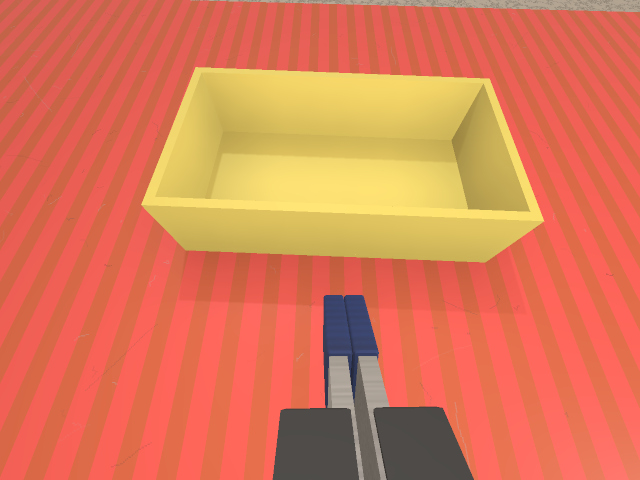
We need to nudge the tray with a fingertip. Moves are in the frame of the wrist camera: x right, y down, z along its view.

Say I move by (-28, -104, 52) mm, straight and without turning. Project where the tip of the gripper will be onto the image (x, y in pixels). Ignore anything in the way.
(284, 104)

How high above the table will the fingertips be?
26 mm

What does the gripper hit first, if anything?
The tray
